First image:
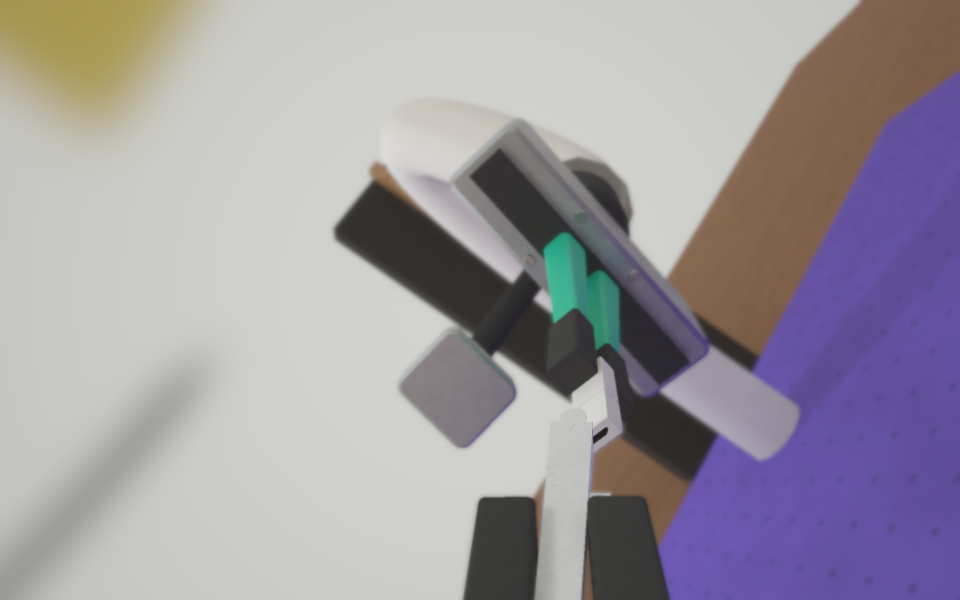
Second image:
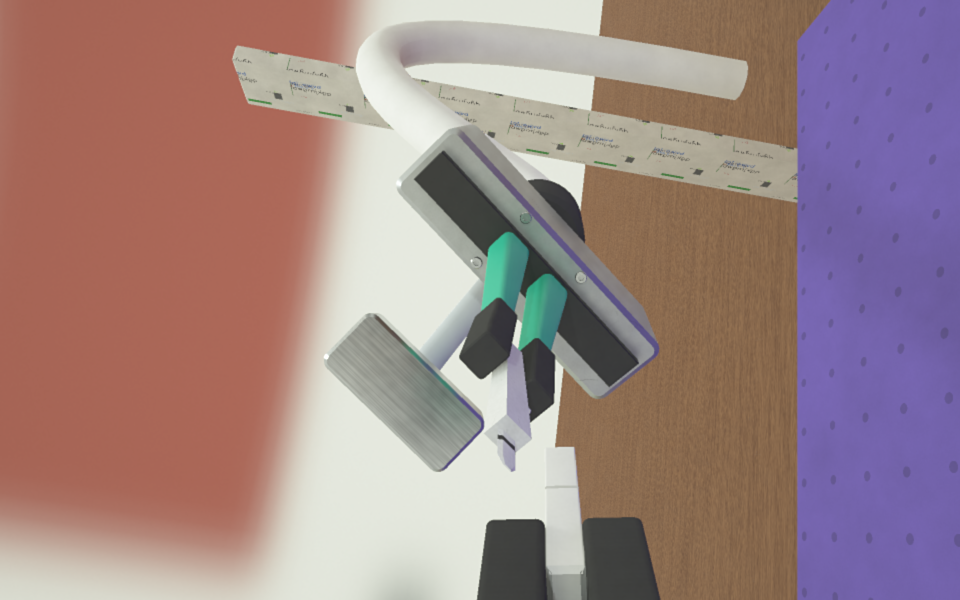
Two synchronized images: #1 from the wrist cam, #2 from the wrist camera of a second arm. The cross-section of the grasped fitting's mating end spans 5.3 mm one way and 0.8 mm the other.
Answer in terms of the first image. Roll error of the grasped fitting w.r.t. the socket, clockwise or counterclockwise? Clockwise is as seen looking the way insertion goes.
Clockwise
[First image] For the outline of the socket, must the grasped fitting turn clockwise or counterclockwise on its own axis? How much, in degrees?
Counterclockwise, 39°
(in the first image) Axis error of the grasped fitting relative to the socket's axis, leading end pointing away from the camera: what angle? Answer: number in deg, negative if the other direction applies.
1
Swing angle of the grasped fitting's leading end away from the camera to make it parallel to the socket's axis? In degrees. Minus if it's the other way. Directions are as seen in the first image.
-1
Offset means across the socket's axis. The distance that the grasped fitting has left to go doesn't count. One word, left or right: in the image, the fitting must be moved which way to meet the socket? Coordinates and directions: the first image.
right
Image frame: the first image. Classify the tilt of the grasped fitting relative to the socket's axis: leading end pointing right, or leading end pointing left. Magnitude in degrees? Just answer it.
Right, 2°
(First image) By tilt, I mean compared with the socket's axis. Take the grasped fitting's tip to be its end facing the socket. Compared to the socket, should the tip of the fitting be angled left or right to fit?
Left.
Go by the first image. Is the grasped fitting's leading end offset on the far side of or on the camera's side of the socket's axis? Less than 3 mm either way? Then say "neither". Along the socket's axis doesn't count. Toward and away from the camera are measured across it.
Camera's side
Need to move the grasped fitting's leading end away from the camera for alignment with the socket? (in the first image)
Yes
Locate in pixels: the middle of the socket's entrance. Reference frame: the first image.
[597, 437]
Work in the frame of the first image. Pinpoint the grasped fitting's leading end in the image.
[574, 409]
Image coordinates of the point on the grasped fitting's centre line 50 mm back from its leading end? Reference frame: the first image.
[562, 556]
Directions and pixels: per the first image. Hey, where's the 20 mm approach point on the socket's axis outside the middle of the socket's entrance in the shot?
[602, 486]
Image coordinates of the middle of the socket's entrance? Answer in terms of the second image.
[560, 470]
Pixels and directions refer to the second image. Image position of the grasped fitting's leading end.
[507, 467]
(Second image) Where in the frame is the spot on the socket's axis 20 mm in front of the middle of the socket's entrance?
[558, 423]
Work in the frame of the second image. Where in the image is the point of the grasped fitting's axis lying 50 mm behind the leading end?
[508, 369]
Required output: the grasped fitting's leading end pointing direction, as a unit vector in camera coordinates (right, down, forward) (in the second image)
[-0.05, 0.28, -0.96]
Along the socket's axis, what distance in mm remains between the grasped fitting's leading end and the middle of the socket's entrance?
5.3 mm
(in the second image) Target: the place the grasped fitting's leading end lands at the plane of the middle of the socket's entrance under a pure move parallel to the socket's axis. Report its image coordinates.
[506, 481]
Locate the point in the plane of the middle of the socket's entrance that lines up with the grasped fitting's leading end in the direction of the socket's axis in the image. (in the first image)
[574, 398]
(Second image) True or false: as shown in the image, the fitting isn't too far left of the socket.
False
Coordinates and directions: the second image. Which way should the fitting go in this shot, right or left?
It should go right.
